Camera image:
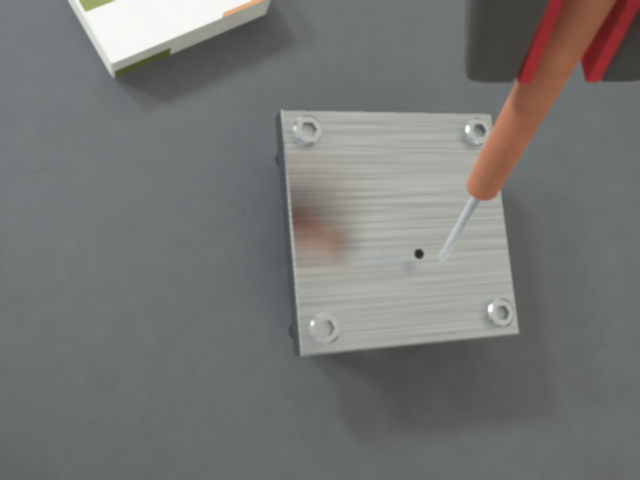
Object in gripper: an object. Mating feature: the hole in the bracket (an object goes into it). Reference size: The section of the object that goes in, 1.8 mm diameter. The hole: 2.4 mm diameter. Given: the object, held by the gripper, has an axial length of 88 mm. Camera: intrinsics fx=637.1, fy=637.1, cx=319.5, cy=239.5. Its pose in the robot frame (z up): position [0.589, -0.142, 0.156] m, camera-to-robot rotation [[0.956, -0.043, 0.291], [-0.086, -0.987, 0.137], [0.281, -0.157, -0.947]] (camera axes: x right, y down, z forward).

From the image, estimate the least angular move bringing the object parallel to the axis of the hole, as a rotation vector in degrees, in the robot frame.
[18, 11, 0]
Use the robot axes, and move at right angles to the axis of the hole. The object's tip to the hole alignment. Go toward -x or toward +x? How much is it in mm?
2 mm -x
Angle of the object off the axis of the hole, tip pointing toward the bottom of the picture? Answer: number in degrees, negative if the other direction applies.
+19.6
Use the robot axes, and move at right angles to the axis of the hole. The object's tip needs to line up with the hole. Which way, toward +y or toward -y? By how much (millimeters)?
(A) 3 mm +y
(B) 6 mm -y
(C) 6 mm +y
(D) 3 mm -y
A
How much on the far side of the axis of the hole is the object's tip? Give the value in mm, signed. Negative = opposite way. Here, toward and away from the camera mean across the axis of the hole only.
+1
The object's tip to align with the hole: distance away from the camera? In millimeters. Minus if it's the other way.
-1
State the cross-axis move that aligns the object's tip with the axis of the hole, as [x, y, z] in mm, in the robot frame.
[-1.7, 2.8, 0.0]
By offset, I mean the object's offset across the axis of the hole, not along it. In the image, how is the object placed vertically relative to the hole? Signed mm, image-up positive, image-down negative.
-3 mm
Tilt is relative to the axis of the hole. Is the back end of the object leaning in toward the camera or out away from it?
toward
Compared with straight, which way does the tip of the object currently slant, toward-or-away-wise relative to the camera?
Away from the camera
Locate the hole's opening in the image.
x=419, y=253
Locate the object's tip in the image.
x=440, y=262
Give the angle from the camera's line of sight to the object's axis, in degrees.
27.7
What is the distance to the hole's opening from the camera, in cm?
15.0 cm
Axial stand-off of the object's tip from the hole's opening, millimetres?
7 mm
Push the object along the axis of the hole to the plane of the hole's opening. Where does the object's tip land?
x=427, y=265
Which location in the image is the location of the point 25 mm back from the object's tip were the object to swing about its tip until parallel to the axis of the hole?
x=502, y=245
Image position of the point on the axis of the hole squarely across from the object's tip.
x=431, y=249
